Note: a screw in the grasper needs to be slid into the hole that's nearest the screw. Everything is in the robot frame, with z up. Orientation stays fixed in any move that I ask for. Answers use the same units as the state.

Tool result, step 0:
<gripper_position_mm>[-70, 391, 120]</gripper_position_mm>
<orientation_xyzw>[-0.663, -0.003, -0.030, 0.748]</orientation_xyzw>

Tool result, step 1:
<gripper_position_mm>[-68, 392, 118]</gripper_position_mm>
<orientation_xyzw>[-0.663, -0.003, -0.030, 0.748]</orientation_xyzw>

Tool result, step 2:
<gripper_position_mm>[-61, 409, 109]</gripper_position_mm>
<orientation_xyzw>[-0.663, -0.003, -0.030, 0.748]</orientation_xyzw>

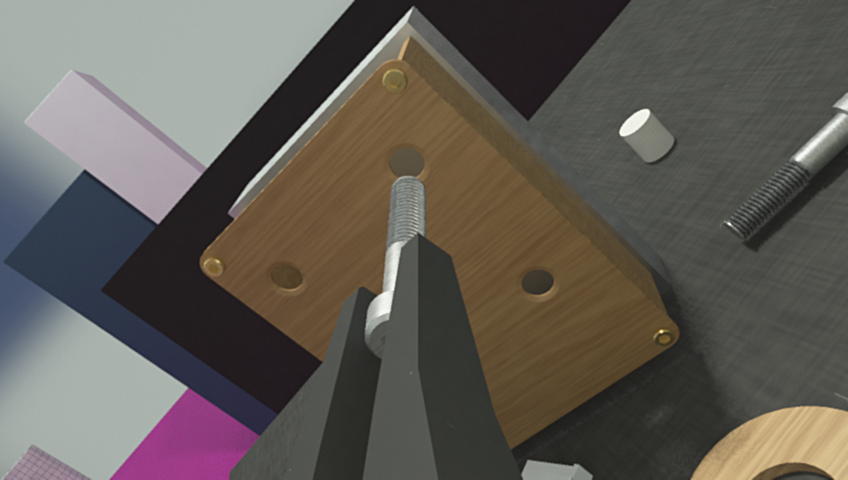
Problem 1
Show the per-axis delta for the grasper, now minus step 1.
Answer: [7, 17, -9]
